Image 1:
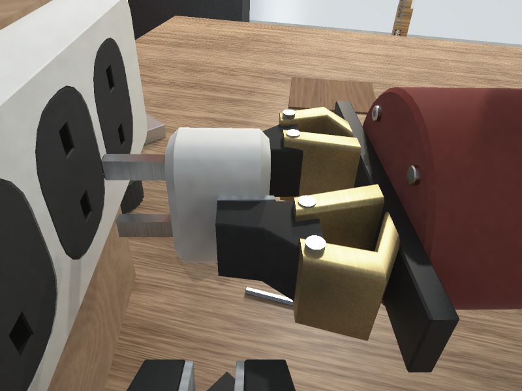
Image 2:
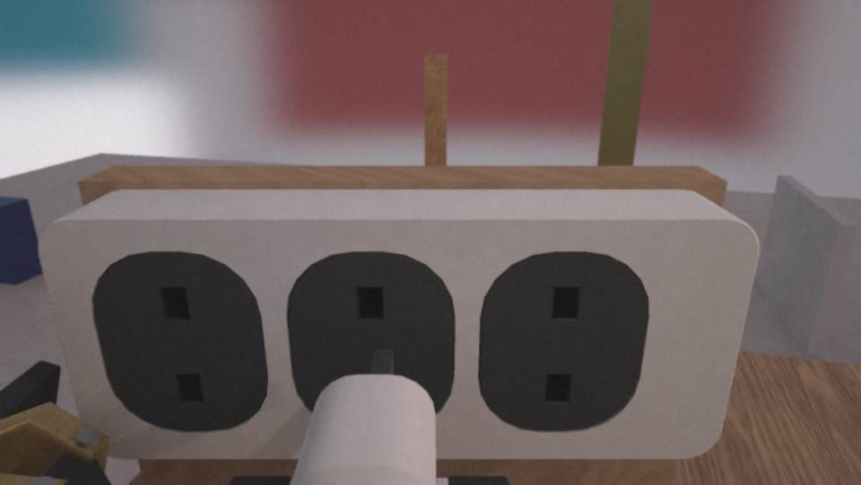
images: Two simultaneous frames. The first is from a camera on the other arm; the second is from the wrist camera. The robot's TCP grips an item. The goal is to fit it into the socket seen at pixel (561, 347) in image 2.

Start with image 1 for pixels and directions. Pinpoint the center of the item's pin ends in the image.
(111, 197)

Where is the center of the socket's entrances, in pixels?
(116, 108)

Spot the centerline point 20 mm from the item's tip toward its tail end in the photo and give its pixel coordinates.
(178, 198)

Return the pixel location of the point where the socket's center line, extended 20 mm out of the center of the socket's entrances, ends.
(172, 109)

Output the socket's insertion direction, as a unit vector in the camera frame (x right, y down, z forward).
[-1.00, -0.01, -0.04]

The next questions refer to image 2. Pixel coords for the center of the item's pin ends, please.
(385, 403)

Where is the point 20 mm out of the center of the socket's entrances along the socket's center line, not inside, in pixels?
(583, 401)

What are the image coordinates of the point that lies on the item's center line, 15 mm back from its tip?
(380, 449)

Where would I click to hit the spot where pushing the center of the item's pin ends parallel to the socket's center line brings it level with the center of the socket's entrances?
(387, 386)

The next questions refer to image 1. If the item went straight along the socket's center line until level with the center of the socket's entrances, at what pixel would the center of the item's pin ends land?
(89, 197)

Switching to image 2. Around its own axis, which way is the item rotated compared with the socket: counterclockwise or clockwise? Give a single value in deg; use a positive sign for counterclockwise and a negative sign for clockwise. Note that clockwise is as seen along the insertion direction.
0

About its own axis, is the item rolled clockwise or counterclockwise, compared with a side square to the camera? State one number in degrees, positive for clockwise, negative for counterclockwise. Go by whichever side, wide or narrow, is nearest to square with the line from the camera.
-7

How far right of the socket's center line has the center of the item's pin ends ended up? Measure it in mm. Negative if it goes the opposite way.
-40.7

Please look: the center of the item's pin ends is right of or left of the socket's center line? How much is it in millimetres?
40.7 mm left

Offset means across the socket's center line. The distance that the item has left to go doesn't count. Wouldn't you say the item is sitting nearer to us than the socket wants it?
No

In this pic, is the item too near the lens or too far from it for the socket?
Too far

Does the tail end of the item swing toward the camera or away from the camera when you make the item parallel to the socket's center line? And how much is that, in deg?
0 degrees

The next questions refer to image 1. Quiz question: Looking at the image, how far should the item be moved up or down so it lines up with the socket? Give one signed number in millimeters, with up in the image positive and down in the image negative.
+29.1 mm
